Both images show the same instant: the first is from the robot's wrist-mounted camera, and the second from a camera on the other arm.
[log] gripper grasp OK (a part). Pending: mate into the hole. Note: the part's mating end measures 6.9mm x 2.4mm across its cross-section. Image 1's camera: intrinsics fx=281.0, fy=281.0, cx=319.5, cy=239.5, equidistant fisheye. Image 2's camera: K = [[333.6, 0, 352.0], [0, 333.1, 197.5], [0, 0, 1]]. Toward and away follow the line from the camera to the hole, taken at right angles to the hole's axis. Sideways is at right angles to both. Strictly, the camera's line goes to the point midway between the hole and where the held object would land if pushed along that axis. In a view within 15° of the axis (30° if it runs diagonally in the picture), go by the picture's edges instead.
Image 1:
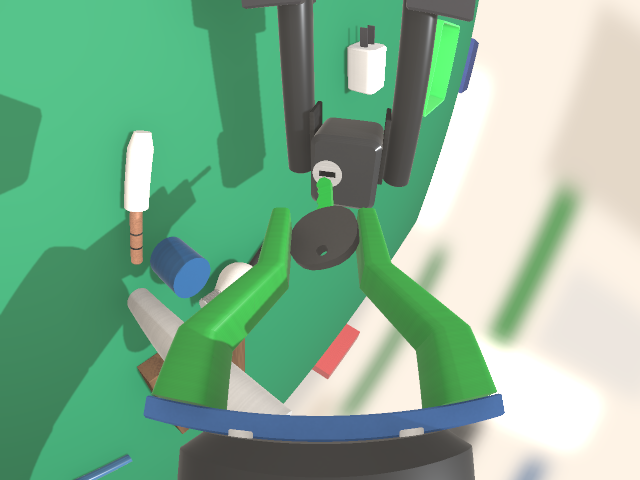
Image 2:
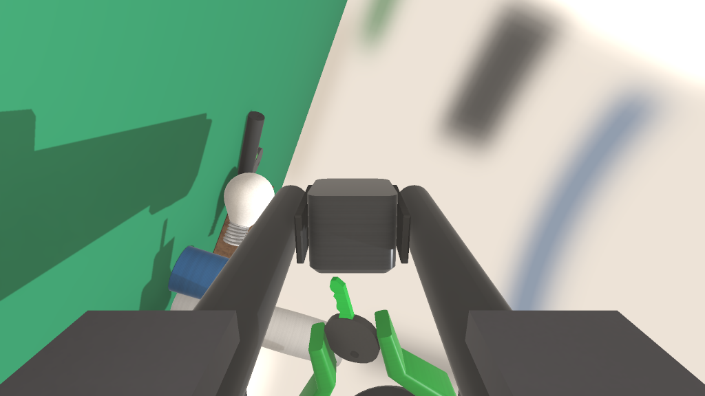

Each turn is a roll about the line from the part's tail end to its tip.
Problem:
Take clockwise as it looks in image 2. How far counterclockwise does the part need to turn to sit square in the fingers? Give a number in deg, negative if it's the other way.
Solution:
22

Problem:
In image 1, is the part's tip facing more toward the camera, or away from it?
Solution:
away

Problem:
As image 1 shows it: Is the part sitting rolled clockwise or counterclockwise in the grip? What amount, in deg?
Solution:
22° counterclockwise

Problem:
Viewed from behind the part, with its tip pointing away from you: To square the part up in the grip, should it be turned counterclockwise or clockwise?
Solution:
clockwise

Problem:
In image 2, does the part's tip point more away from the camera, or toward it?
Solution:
toward
